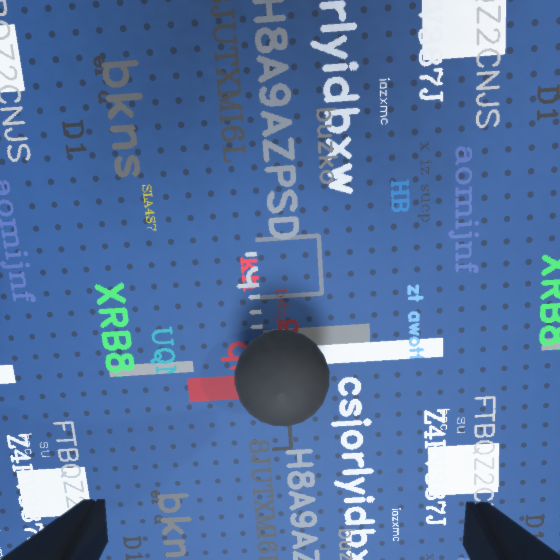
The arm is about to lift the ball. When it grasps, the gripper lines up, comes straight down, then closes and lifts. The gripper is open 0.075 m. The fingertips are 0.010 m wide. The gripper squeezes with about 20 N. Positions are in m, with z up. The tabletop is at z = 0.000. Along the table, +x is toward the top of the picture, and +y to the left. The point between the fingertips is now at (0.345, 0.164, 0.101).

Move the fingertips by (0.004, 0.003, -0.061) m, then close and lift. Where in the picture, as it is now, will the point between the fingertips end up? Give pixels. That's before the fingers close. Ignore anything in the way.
(275, 385)

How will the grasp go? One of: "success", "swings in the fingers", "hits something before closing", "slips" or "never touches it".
never touches it

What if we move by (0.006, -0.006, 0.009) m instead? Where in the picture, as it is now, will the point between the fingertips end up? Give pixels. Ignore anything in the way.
(316, 521)

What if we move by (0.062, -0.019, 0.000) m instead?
(388, 228)

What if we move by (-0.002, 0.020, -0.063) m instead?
(225, 401)

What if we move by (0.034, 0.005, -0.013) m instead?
(261, 345)

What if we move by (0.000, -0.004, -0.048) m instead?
(297, 415)

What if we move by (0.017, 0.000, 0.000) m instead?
(284, 445)

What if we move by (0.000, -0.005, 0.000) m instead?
(309, 521)
